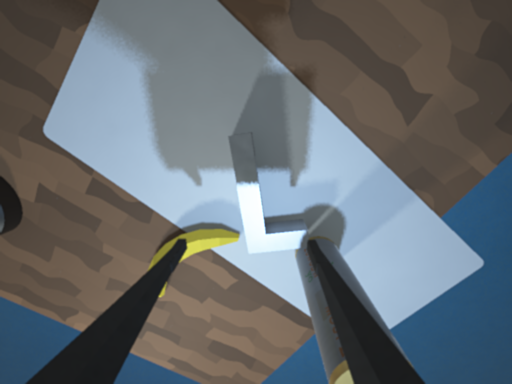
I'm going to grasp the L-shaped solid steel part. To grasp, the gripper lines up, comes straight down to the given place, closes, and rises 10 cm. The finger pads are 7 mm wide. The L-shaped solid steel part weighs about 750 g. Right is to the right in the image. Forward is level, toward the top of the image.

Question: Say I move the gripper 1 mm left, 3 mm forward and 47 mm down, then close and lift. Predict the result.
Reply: The fingers miss it, and close on air.

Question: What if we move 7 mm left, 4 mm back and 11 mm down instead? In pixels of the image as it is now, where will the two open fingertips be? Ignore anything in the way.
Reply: (184, 239) and (294, 241)

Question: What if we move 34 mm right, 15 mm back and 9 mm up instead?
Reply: (229, 267) and (353, 269)
